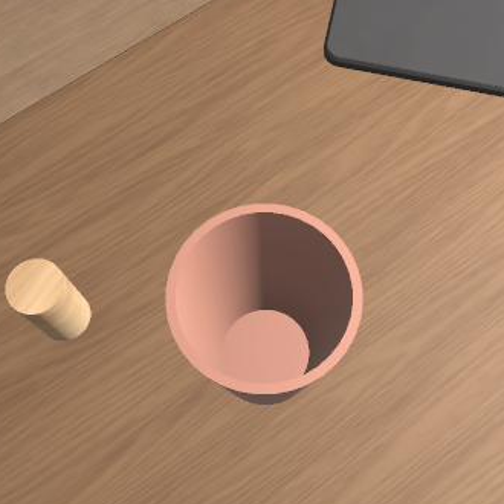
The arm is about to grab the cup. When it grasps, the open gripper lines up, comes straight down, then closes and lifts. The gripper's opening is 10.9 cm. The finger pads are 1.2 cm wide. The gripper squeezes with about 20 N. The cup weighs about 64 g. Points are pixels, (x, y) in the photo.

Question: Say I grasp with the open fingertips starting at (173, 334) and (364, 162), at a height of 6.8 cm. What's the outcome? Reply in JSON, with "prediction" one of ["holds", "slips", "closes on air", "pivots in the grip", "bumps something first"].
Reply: {"prediction": "bumps something first"}
